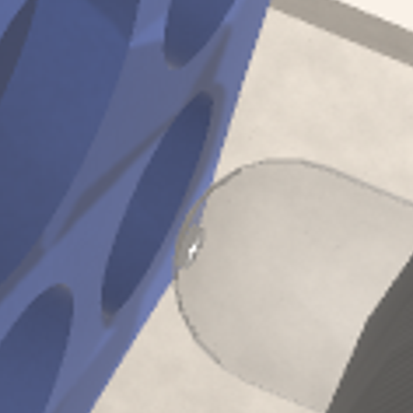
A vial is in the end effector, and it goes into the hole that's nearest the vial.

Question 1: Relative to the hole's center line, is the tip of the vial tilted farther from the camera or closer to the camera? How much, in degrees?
Closer, 2°
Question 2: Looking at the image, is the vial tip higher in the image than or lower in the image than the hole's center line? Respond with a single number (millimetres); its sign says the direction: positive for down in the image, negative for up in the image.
1.0
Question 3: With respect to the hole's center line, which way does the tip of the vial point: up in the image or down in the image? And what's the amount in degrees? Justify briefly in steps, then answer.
Tip at (183,228)
10 mm back along its center line: (279,270)
If it were straight, that would be at (278,274)
The difference has a component of 3.5 px up in the image
At about 10.4 px/mm, that's 3.5 / 10.4 = 0.3 mm
Its rear end leans asin(0.3 / 10) = 2° that way, so its tip points down in the image
=> Down, 2°
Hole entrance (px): (158,203)
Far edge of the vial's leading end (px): (186,229)
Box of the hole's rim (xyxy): [100, 90, 212, 315]
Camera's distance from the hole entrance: 10.8 cm
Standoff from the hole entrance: 3.6 mm
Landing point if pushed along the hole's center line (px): (150,211)
